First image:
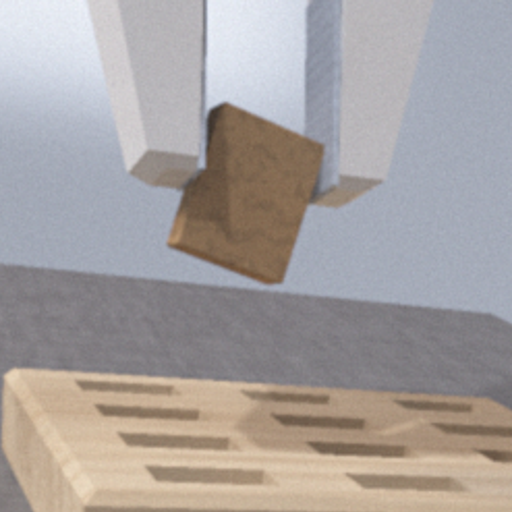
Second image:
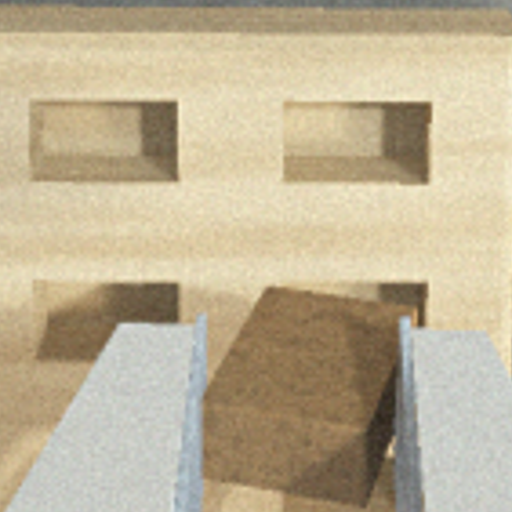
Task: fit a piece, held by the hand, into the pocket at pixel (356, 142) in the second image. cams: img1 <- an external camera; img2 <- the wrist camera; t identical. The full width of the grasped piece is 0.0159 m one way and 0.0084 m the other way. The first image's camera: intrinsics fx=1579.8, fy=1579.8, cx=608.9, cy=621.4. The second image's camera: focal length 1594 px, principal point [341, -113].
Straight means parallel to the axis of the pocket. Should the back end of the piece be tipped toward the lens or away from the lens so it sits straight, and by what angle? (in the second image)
Toward the lens, 7.0°
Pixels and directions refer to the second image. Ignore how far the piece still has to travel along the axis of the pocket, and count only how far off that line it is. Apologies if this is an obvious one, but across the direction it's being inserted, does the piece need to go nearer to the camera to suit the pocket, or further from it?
nearer
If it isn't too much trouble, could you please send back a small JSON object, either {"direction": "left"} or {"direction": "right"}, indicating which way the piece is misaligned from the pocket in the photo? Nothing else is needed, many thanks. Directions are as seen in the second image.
{"direction": "left"}
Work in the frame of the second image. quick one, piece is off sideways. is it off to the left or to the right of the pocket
to the left
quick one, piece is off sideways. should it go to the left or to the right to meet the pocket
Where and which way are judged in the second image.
to the right
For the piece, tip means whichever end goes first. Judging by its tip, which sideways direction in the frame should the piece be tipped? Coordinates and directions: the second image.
Left
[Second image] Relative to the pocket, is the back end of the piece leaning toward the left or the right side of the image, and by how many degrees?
Toward the left side, 16.1 degrees
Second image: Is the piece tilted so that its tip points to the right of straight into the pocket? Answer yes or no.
yes
